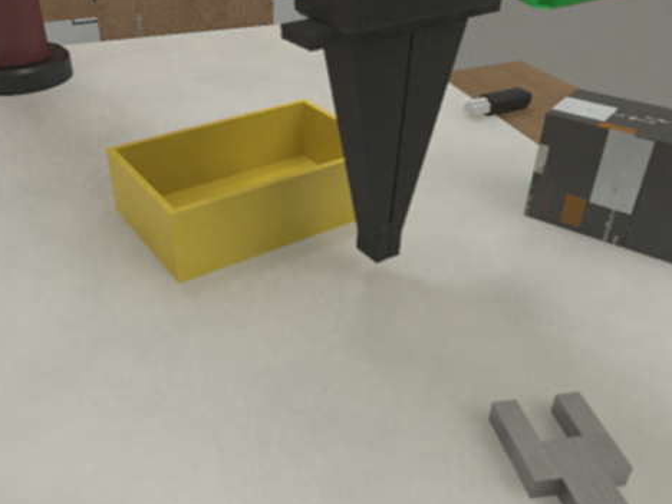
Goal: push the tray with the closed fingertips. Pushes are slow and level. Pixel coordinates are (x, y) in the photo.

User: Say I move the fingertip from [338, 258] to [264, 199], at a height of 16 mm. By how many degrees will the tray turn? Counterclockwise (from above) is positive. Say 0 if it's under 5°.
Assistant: 0
